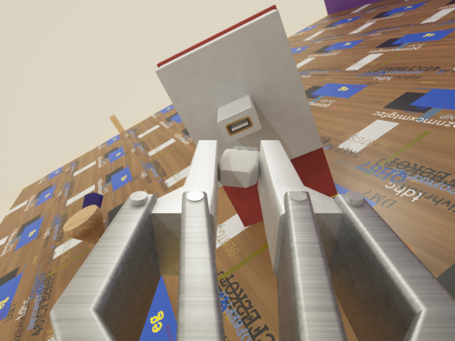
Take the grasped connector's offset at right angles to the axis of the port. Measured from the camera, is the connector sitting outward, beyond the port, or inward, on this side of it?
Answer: Outward

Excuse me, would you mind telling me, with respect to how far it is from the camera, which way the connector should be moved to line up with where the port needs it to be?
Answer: Nearer the camera

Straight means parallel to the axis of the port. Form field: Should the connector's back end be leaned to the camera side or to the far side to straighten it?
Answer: The back end should be leaned 7° to the far side.

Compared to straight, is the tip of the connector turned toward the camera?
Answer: No

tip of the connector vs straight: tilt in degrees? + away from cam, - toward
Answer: +7°

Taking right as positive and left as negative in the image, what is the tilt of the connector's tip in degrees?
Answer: 10°

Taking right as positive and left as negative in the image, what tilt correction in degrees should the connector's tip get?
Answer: -10°

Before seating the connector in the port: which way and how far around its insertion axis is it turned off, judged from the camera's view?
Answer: clockwise 25°

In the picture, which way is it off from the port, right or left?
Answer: right
